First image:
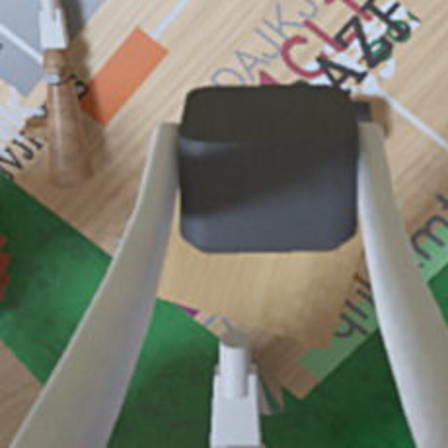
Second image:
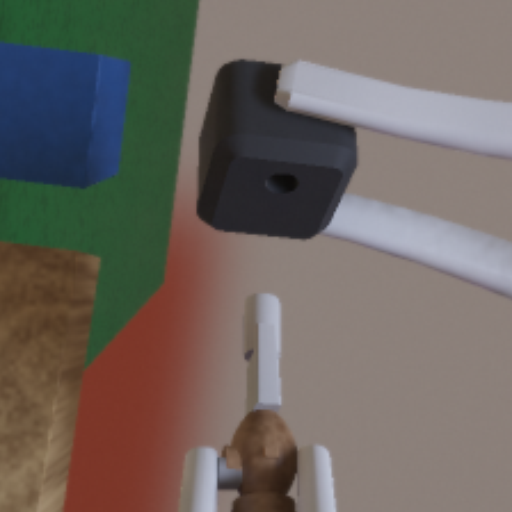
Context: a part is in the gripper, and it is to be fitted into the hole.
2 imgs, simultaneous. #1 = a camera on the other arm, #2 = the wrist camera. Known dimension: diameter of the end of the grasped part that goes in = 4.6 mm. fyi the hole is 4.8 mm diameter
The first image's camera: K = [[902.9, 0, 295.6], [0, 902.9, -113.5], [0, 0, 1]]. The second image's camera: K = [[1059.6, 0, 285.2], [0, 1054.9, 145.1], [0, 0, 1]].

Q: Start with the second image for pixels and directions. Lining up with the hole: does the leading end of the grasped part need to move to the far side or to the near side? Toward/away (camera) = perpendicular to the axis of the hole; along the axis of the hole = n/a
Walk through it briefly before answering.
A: The second image: leading end at (261, 301), hole at (282, 183)
The first image: leading end at (235, 339), hole at (236, 222)
Let g be the gap along the axis, d the offset away from the second image's camera, and s the offset to the right in the second image
s ≈ -3.0 mm
In the second image it looks 15.2 mm out along the axis: 0.81 g + 0.58 d + 0.01 s = 15.2
In the first image it looks -0.3 mm across the axis (right is positive): 0.97 d - 0.25 s = -0.3
Solving: g = 19.6 mm, d = -1.1 mm
Answer: far side
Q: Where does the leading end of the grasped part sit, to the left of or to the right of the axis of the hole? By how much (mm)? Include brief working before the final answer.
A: Leading end at (261, 301), hole at (282, 183)
Gap along the axis ≈ 19.5 mm
Pushed straight in, it lands at (260, 179)
Its miss has a component of 21.5 px left
Scale that way ≈ 7.11 px/mm
Offset = 21.5 / 7.11 = 3.0 mm
Answer: 3.0 mm left
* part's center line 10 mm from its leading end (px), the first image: (235, 402)
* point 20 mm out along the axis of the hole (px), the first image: (237, 356)
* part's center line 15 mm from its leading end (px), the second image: (262, 410)
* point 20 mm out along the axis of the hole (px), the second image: (285, 308)
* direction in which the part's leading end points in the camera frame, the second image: [-0.02, -0.79, 0.61]
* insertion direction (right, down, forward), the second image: [-0.02, -0.79, 0.61]
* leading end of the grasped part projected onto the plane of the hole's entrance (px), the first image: (234, 211)
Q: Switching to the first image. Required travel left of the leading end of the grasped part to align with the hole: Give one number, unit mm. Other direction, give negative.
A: -0.3
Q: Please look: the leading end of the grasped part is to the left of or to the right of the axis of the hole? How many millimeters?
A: 0.3 mm left
